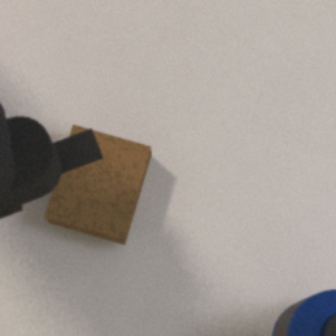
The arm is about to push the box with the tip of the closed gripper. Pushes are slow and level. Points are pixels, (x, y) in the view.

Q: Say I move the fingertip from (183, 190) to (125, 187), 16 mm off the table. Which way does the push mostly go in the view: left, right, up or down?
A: left

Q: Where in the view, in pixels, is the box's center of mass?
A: (99, 185)

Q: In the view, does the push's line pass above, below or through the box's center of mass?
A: Through it

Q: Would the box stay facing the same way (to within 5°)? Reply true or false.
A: true
